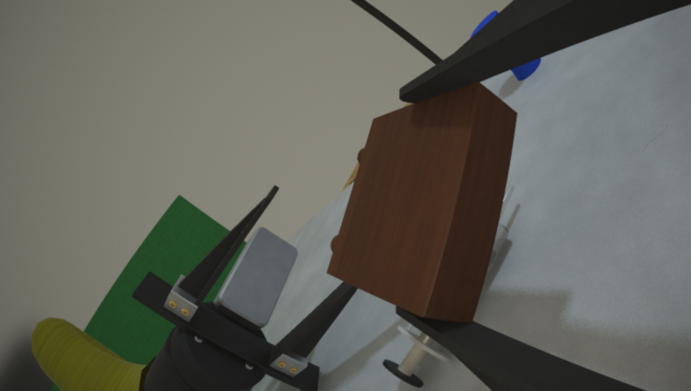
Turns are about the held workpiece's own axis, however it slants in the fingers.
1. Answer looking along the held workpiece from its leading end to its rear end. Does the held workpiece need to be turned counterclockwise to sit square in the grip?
no
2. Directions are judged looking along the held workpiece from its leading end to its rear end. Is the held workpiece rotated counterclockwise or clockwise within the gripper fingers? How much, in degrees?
18° counterclockwise
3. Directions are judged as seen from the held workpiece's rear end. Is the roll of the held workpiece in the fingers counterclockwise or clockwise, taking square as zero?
clockwise
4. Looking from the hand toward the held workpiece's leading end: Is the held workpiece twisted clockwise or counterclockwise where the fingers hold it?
clockwise
